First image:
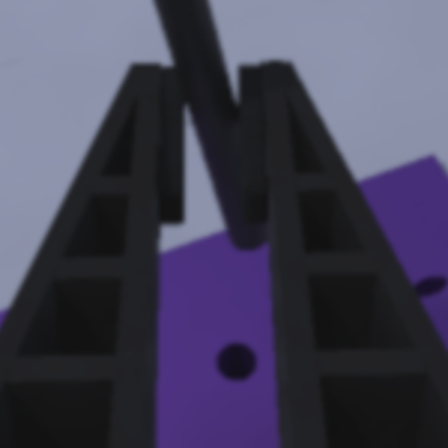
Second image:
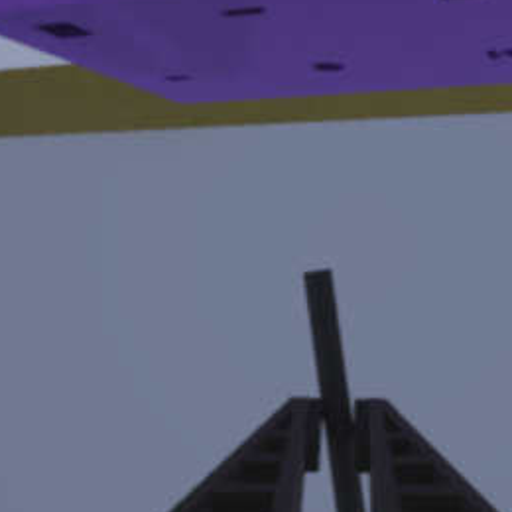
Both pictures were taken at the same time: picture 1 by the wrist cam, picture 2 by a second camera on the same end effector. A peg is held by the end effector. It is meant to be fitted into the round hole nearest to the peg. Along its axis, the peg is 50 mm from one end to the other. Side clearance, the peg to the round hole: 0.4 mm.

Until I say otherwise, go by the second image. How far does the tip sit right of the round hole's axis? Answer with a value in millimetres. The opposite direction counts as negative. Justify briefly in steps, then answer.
Tip at [317, 270], round hole at [328, 67]
Gap along the axis ≈ 33.7 mm
Pushed straight in, it lands at [321, 66]
Its miss has a component of 7.5 px left
Scale that way ≈ 6.05 px/mm
Offset = 7.5 / 6.05 = 1.2 mm
Final answer: -1.2
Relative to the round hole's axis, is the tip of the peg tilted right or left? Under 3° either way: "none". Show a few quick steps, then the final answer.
Tip at [317, 270]
30 mm back along its center line: [342, 453]
If it were straight, that would be at [313, 455]
The difference has a component of 29.1 px right
At about 6.16 px/mm, that's 29.1 / 6.16 = 4.7 mm
Its tail end leans asin(4.7 / 30) = 9° that way, so its tip points left
Final answer: Left
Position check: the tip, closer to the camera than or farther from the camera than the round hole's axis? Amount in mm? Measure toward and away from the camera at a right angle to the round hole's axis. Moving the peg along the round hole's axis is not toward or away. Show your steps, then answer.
The second image: tip at [317, 270], round hole at [328, 67]
The first image: tip at [248, 232], round hole at [236, 361]
Let g be the gap along the axis, d the offset away from the second image's camera, and s the offset to the right in the second image
s ≈ -1.2 mm
In the second image it looks 32.6 mm out along the axis: 0.97 g + 0.25 d = 32.6
In the first image it looks 13.9 mm out along the axis: 0.42 g + 0.91 d - 0.01 s = 13.9
Solving: g = 33.7 mm, d = -0.3 mm
Final answer: 0.3 mm closer
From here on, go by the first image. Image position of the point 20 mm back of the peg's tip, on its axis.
[219, 131]
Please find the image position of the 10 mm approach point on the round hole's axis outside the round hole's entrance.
[237, 327]
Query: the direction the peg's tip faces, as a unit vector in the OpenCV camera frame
[0.16, 0.63, 0.76]
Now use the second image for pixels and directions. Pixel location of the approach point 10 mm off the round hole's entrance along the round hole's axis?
[327, 127]
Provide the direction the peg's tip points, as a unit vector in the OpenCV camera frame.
[-0.14, -0.99, 0.03]
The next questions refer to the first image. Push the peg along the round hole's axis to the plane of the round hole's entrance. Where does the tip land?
[246, 363]
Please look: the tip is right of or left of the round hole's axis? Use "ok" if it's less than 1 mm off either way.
Right
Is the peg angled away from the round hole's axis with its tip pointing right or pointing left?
Right
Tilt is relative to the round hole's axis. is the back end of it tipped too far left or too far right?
left
